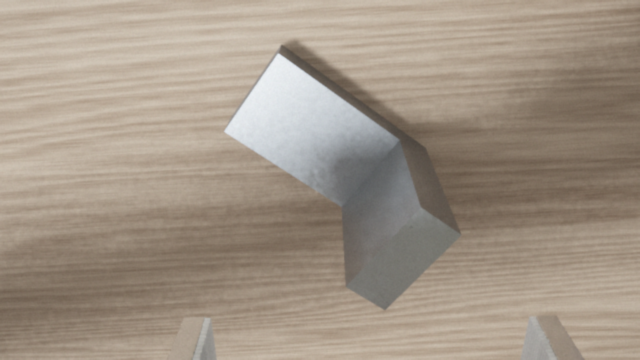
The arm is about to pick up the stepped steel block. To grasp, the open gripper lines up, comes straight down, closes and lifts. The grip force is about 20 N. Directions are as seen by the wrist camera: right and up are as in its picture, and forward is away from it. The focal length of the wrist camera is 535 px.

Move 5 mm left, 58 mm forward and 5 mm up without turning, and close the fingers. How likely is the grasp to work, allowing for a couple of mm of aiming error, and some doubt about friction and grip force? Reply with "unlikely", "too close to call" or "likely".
unlikely
